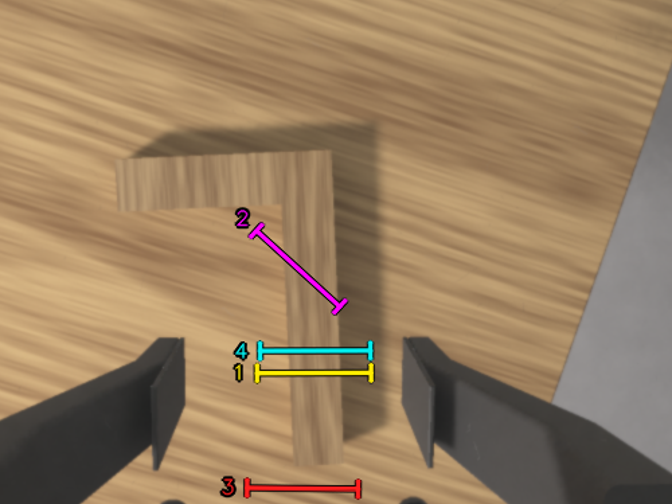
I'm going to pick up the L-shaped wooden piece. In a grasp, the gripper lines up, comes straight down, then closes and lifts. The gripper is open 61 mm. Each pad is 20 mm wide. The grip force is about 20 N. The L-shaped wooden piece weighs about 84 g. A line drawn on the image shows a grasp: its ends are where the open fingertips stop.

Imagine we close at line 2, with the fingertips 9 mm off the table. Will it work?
No.
